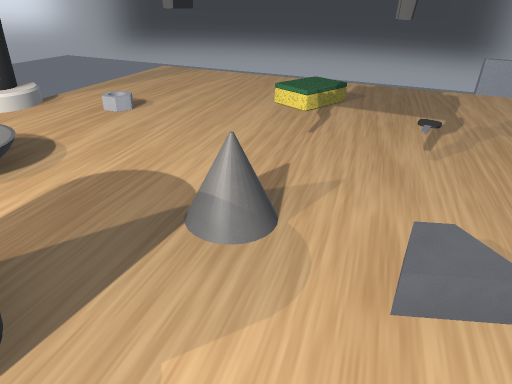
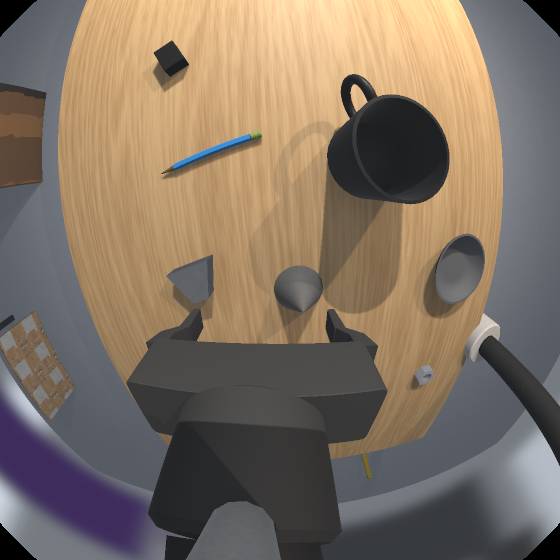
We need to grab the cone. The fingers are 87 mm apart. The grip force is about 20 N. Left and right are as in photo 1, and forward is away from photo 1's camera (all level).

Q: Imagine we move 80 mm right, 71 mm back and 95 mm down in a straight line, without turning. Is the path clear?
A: Yes.
